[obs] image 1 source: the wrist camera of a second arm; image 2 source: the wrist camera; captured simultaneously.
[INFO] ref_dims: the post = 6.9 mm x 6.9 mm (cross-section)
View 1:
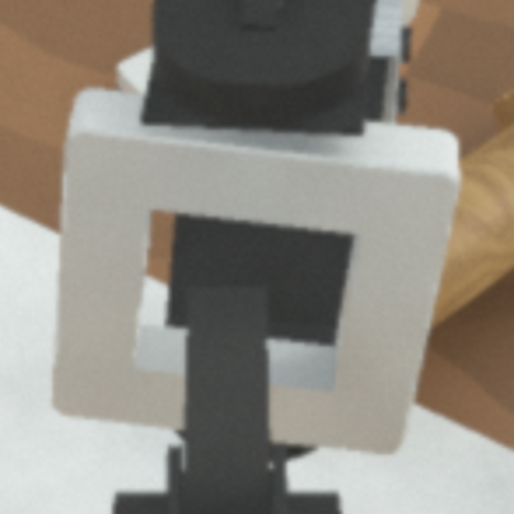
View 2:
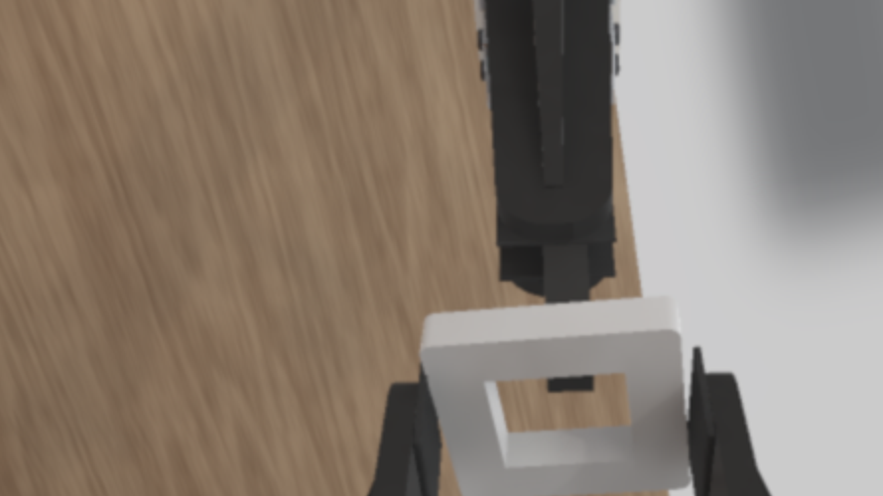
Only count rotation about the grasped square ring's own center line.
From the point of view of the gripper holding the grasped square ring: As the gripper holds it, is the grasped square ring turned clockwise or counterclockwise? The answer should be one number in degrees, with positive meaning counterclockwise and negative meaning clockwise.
5
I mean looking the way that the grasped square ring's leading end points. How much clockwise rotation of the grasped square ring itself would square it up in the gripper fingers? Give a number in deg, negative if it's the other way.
5
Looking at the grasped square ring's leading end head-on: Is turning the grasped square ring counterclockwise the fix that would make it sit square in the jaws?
Yes
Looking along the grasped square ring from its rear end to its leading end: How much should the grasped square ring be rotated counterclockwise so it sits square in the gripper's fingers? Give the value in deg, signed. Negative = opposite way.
-5
